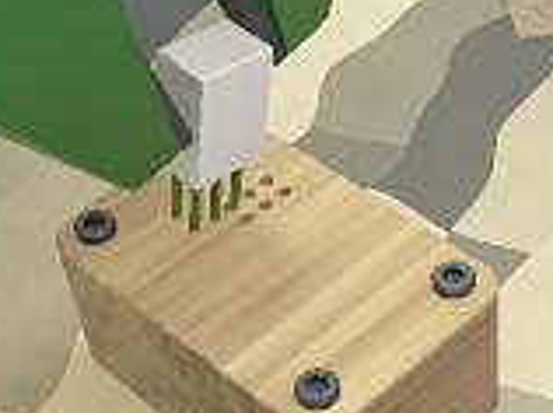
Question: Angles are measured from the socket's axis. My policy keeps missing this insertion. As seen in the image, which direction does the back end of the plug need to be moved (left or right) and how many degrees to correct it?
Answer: Left, 12 degrees

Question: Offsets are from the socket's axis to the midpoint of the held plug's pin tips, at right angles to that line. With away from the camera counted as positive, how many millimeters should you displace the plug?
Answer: 9.2 mm

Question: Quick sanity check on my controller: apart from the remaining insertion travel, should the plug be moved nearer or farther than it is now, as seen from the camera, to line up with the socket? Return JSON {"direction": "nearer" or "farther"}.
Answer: {"direction": "farther"}

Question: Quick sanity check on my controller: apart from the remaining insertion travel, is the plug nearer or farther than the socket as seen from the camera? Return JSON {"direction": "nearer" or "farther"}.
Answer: {"direction": "nearer"}

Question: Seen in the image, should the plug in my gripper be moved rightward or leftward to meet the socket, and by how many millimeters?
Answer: Rightward, 7.0 mm

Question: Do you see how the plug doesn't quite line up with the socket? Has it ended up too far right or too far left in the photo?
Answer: It's ended up too far left.

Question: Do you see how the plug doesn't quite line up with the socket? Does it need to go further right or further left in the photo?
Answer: It needs to go further right.
